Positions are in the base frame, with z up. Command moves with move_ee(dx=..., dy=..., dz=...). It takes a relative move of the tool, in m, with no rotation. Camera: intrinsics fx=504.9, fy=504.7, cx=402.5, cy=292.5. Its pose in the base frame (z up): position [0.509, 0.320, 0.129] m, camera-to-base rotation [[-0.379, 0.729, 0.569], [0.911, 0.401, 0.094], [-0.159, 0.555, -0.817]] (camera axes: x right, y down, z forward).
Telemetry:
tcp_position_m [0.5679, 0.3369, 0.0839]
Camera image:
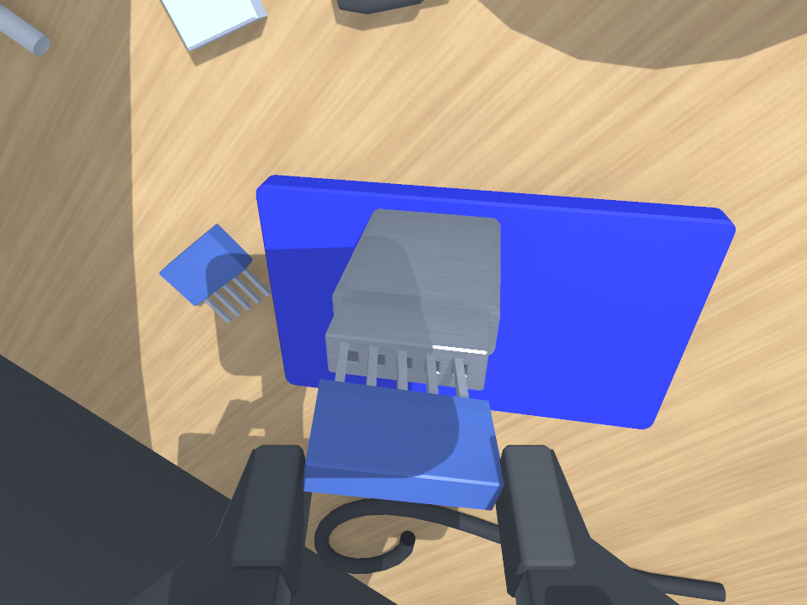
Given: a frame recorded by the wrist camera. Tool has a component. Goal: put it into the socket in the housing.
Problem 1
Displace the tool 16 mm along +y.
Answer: move_ee(dx=0.0000, dy=0.0160, dz=0.0000)
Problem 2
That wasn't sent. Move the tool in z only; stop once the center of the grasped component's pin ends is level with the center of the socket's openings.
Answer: move_ee(dx=0.0000, dy=0.0000, dz=-0.0026)
